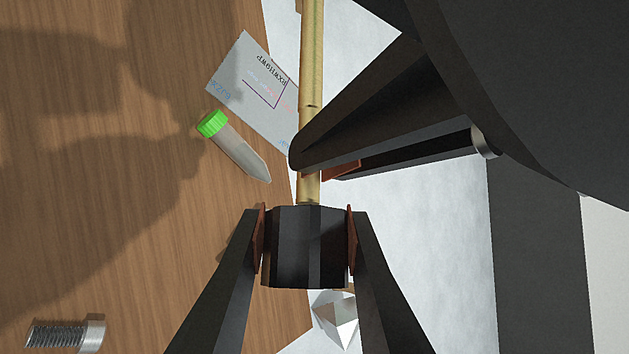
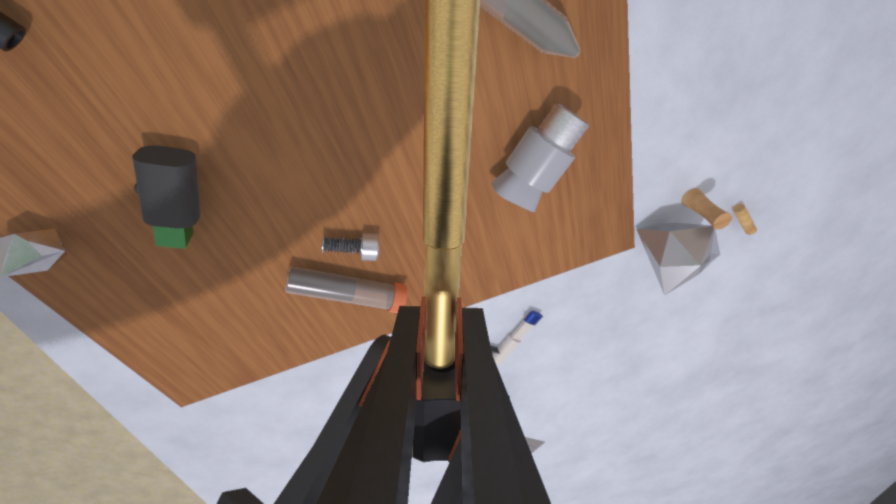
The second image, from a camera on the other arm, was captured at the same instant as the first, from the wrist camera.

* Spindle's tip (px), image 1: x=307, y=203
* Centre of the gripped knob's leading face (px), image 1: x=307, y=212
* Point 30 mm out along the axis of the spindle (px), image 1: x=305, y=303
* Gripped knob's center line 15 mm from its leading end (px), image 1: x=306, y=259
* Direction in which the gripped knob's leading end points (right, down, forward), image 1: [0.02, -0.96, 0.28]
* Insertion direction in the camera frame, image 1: [0.02, -0.96, 0.28]
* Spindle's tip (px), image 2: x=439, y=357
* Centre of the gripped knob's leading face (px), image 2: x=442, y=360
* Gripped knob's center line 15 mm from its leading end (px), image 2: x=440, y=401
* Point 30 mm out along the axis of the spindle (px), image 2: x=436, y=435
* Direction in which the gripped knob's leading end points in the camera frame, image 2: [0.04, -0.87, -0.49]
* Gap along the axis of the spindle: 2.5 mm
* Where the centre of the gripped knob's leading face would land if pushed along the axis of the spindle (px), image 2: x=442, y=353
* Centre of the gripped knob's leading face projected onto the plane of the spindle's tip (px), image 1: x=307, y=204

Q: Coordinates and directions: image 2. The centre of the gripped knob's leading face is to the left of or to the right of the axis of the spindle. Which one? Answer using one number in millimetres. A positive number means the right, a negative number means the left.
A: 0.8

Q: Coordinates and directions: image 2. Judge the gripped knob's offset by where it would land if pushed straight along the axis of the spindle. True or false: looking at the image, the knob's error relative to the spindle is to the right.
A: True

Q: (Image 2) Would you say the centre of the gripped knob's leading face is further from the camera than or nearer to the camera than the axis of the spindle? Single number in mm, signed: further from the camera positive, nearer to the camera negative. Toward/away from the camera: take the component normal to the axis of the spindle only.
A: 1.3

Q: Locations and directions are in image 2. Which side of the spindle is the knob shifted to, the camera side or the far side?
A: The far side, 1.3 mm.
